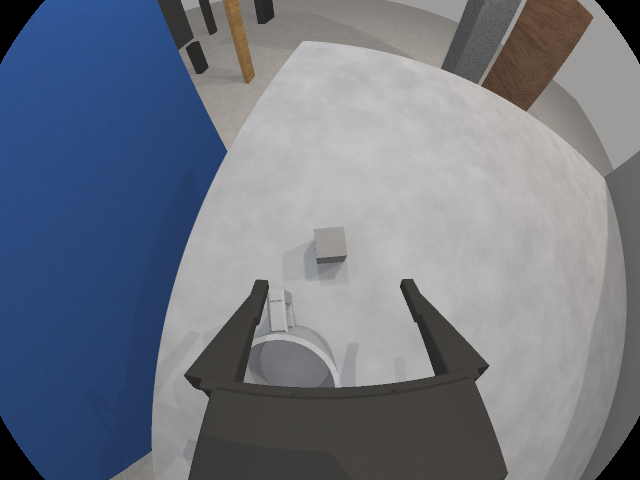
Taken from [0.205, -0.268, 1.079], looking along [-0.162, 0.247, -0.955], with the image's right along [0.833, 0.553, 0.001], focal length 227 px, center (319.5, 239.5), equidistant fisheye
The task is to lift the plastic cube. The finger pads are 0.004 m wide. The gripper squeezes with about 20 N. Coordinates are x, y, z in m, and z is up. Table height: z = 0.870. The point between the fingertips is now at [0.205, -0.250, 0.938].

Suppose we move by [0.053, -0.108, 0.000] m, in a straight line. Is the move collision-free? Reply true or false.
false
